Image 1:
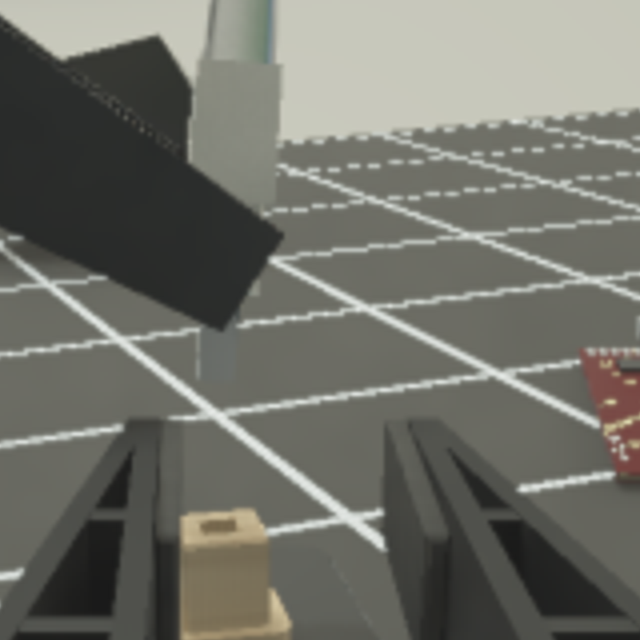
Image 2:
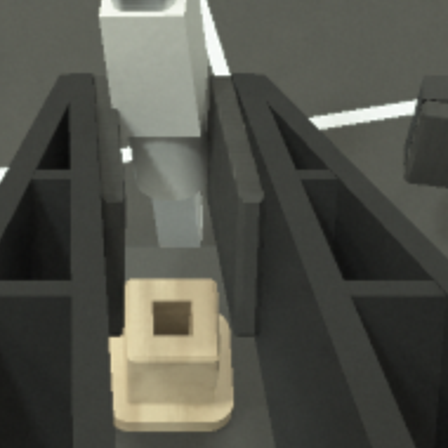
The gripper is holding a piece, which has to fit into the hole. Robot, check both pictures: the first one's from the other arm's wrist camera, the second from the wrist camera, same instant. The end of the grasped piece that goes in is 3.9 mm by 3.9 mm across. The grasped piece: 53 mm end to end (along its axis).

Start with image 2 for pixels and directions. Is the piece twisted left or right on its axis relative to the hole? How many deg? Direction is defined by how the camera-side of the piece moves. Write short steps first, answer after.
Across its tip, its midline runs from [161, 231] to [202, 232]
Matched to the hole, that would run from [161, 233] to [202, 230]
So it's rolled about 7° left
Final answer: Left, 7°
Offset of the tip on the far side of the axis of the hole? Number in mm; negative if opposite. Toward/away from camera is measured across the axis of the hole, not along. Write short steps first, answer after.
Image 2: tip at [181, 232], hole at [172, 317]
Image 1: tip at [214, 379], hole at [219, 526]
Let g be the gap along the axis, d the offset away from image 2's camera, and s the offset to the right in image 2
s ≈ 0.0 mm
In image 2 it looks 8.1 mm out along the axis: 0.49 g + 0.87 d = 8.1
In image 1 it looks 15.4 mm out along the axis: 0.93 g + 0.01 d - 0.36 s = 15.4
Solving: g = 16.6 mm, d = 0.0 mm
Final answer: 0.0
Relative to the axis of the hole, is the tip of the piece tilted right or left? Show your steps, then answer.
Tip at [181, 232]
20 mm back along its center line: [161, 86]
If it were straight, that would be at [194, 108]
The difference has a component of 35.0 px left
At about 11.68 px/mm, that's 35.0 / 11.68 = 3.0 mm
Its back end leans asin(3.0 / 20) = 9° that way, so its tip points right
Final answer: Right
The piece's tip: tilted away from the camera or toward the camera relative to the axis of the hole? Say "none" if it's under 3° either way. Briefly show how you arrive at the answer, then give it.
Tip at [181, 232]
20 mm back along its center line: [161, 86]
If it were straight, that would be at [194, 108]
The difference has a component of 21.2 px away from the camera
At about 9.39 px/mm, that's 21.2 / 9.39 = 2.3 mm
Its back end leans asin(2.3 / 20) = 7° that way, so its tip points toward the camera
Final answer: Toward
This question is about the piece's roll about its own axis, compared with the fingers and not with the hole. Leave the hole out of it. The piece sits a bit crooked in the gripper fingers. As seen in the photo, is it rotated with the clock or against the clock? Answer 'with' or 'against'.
with
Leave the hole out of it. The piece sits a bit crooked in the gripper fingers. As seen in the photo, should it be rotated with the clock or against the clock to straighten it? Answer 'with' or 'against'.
against
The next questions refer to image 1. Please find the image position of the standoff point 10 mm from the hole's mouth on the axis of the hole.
[216, 438]
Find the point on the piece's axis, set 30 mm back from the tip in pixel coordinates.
[236, 88]
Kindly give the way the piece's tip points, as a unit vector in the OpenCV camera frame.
[-0.07, 0.98, 0.17]
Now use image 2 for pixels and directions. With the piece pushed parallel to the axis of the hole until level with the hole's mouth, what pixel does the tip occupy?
[173, 318]
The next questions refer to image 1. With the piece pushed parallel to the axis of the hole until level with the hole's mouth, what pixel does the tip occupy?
[219, 526]
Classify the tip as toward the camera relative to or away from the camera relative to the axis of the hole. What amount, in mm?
0.0 mm
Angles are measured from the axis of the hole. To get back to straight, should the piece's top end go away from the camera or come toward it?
Toward
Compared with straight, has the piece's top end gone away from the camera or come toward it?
Away
